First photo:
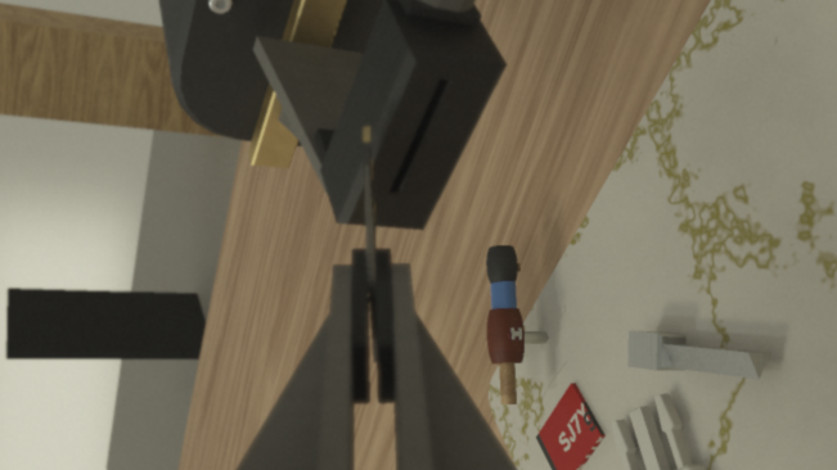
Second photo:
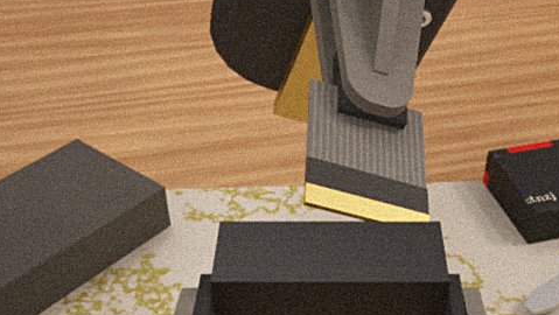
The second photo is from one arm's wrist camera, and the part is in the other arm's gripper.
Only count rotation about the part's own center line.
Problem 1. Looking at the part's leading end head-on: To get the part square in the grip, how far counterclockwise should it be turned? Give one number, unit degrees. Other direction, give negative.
+2

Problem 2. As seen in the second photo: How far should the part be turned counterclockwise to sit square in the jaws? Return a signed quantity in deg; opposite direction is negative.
+2

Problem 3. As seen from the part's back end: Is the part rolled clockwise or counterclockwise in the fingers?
Counterclockwise
